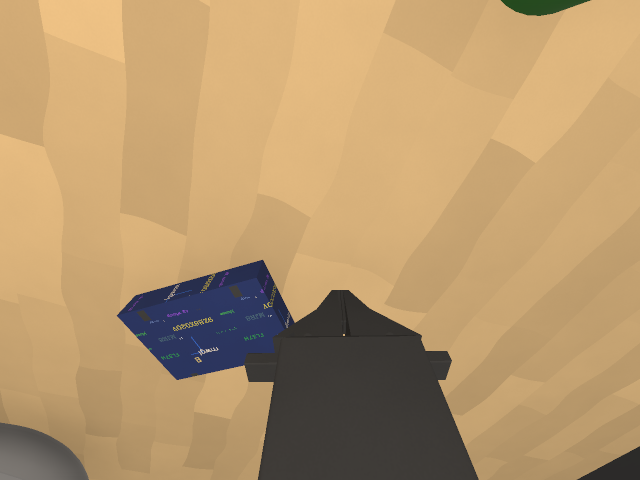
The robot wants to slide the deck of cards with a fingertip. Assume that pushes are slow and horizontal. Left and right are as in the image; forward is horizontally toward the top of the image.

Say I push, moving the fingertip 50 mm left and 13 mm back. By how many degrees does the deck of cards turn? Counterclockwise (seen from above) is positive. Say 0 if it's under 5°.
0

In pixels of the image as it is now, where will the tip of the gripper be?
(262, 311)

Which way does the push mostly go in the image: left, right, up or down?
left
